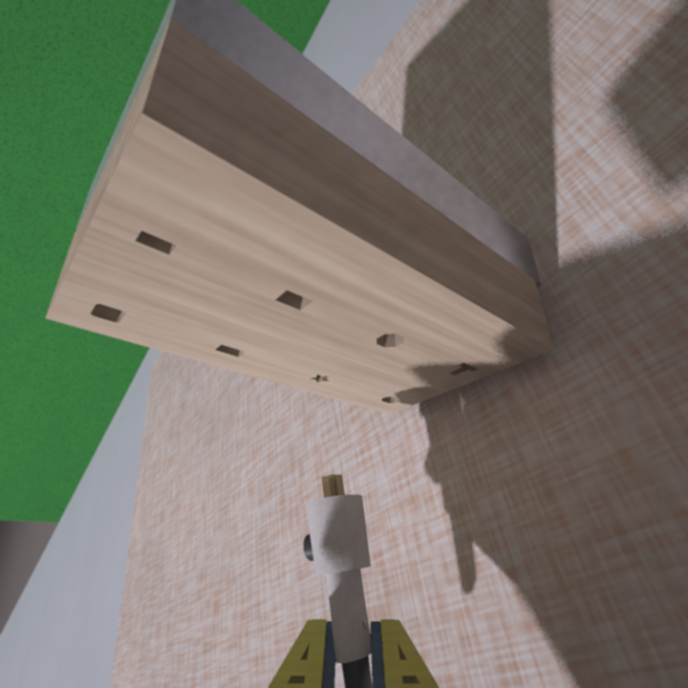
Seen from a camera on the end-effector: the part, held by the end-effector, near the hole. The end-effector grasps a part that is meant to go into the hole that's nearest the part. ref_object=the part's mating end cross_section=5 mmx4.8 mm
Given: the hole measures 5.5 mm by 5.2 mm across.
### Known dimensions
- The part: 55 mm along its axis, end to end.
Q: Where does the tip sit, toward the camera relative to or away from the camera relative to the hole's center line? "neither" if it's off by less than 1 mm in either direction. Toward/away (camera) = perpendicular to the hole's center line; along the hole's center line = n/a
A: away
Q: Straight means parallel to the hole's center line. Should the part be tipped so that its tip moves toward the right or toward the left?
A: Its tip should move toward the right.
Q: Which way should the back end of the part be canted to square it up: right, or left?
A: It should be canted left.
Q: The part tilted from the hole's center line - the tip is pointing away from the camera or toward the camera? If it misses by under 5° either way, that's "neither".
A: neither
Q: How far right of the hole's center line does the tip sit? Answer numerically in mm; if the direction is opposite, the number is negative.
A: 2.5
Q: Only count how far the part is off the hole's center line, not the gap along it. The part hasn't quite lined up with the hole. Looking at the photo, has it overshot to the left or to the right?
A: It has overshot to the right.
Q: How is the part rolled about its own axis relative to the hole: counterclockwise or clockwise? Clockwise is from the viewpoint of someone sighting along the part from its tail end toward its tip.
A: clockwise
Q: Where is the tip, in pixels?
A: [331, 476]
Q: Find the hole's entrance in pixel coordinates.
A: [320, 378]
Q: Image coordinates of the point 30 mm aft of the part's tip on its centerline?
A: [350, 621]
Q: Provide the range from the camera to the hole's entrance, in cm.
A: 11.7 cm
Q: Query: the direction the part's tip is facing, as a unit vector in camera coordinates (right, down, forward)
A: [-0.15, -0.88, 0.44]
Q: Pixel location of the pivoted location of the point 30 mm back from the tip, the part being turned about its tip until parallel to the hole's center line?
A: [332, 623]
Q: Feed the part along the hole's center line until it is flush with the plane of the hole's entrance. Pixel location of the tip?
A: [330, 381]
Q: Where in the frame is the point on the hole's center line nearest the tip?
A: [320, 474]
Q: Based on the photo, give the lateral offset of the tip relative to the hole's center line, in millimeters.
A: 3.0 mm
